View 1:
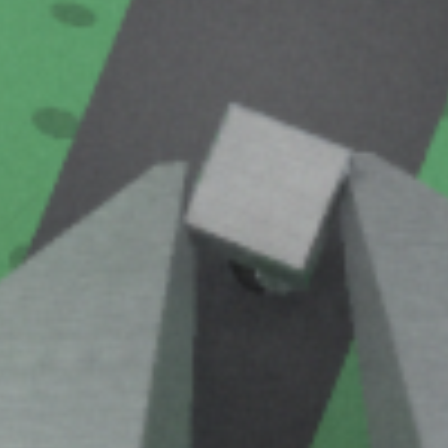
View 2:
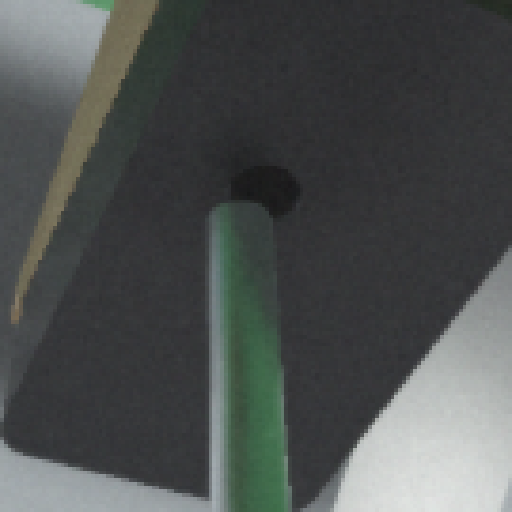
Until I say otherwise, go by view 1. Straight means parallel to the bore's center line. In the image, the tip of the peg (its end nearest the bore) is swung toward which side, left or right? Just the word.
right

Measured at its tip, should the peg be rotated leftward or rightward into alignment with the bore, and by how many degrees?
Leftward, 1.6°

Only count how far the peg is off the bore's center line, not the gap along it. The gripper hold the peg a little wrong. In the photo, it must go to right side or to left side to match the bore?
Left side

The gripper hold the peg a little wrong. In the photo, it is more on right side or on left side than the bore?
Right side

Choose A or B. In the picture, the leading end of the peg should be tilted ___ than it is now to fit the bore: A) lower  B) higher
B
